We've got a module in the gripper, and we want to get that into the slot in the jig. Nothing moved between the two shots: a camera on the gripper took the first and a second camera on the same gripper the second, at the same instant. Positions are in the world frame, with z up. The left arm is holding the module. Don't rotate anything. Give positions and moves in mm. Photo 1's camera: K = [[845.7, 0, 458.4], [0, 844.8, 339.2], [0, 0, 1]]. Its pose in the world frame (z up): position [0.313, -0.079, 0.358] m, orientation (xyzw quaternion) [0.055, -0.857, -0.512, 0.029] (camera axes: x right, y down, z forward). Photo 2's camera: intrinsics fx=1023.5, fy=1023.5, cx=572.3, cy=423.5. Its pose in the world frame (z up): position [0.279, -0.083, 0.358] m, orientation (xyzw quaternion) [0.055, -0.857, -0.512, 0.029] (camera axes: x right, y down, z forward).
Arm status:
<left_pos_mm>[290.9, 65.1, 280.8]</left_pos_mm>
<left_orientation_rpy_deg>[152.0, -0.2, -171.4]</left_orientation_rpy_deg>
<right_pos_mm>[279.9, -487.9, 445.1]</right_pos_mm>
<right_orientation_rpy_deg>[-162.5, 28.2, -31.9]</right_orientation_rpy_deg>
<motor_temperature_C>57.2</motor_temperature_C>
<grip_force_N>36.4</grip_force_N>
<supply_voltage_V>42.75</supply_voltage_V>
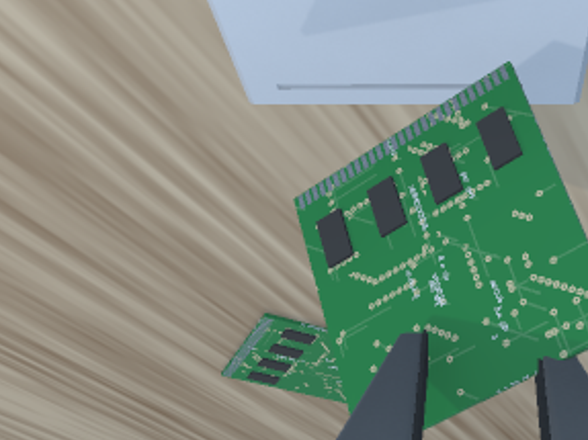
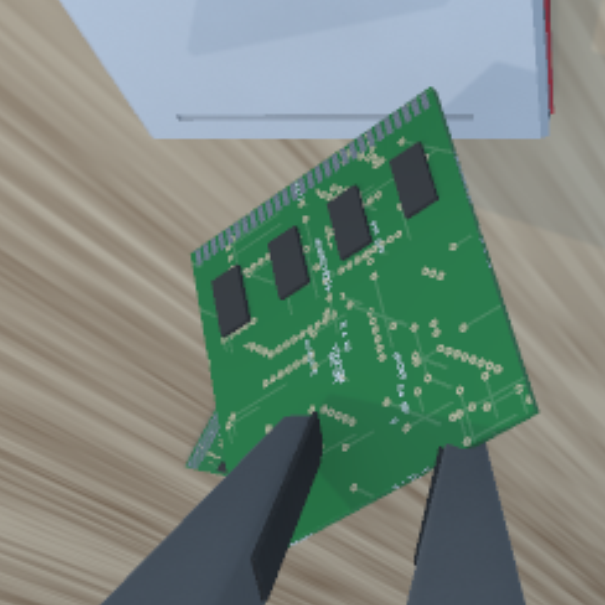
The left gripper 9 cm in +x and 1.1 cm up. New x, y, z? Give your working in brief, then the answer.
Now at [290.9, 65.1, 280.8]
Move by [90.0, 0.0, 11.0]
x: 290.9 + 90.0 = 380.9
y: 65.1 + 0.0 = 65.1
z: 280.8 + 11.0 = 291.8
=> [380.9, 65.1, 291.8]
